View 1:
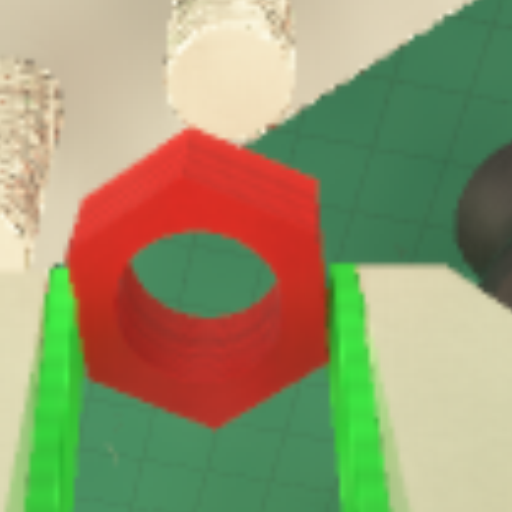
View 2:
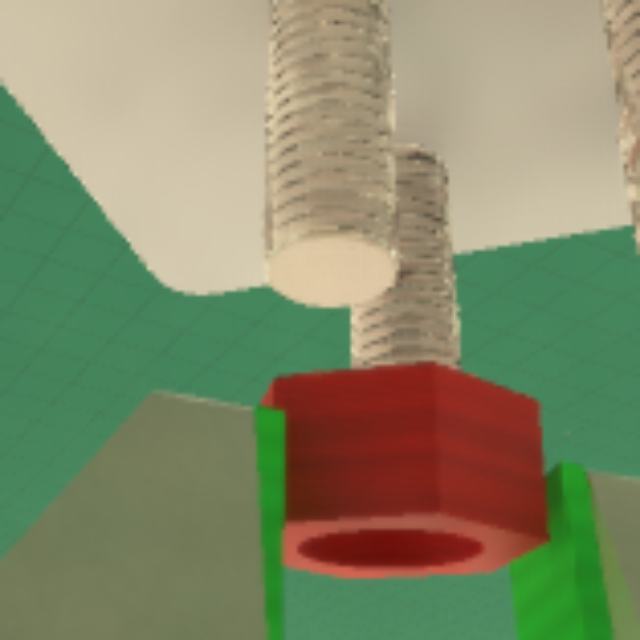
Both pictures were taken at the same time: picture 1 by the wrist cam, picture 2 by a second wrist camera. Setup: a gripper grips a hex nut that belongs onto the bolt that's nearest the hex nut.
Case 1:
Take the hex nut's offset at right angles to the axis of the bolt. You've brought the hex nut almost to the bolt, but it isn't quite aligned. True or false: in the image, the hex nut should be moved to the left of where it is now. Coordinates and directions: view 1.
False
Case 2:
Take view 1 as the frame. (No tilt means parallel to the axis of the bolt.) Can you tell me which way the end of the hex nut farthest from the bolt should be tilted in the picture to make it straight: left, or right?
Right
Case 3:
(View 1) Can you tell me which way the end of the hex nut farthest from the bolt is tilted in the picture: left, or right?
Left
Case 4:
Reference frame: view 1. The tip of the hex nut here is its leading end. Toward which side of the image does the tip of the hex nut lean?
Right
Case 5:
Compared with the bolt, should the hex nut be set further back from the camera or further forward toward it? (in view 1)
Further forward
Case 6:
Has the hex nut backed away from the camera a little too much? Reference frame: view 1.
Yes
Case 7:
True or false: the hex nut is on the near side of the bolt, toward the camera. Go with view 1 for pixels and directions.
False
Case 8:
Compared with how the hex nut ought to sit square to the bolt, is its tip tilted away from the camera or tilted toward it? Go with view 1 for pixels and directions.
Away from the camera
